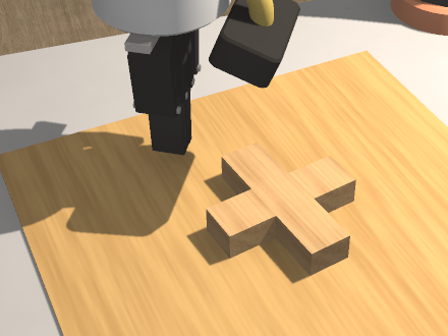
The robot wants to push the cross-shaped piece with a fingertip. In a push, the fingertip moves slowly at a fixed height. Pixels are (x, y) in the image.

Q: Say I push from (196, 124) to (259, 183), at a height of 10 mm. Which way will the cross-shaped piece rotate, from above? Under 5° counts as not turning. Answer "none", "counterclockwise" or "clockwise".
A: none
